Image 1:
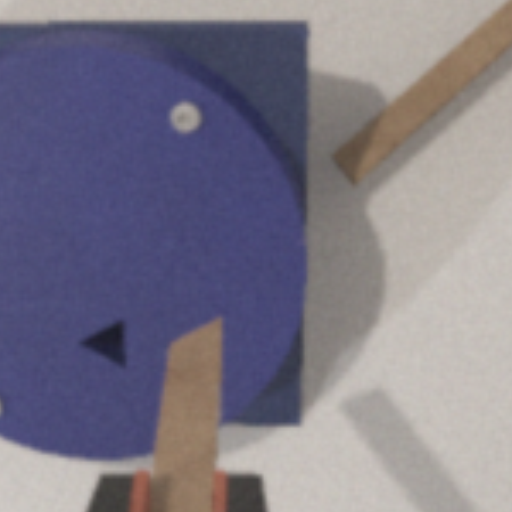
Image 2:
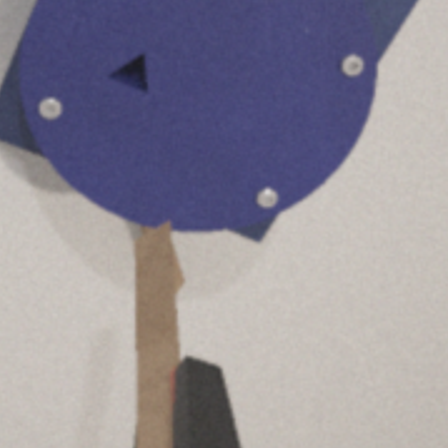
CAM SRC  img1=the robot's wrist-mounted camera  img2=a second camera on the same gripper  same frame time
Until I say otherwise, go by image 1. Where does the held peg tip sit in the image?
(204, 344)
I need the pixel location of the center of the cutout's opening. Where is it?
(108, 343)
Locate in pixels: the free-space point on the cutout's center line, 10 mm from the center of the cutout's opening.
(102, 364)
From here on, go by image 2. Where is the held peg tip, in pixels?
(159, 238)
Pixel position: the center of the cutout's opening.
(132, 74)
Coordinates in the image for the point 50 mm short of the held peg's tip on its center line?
(167, 384)
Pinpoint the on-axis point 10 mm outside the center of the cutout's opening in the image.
(132, 88)
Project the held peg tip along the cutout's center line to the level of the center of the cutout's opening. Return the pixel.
(156, 168)
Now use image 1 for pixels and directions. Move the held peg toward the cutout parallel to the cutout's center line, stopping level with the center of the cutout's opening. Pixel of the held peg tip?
(214, 268)
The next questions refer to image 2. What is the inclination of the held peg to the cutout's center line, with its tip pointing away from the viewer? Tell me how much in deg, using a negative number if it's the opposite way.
-2.2
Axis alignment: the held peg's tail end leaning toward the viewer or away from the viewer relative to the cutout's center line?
Away
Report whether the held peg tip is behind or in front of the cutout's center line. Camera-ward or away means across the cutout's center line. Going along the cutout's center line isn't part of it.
Behind
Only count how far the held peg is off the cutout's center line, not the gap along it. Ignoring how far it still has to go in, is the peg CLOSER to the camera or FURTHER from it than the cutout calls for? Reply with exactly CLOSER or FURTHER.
FURTHER
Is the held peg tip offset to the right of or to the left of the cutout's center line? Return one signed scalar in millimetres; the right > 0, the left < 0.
6.3
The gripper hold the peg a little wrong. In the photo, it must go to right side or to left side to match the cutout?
Left side
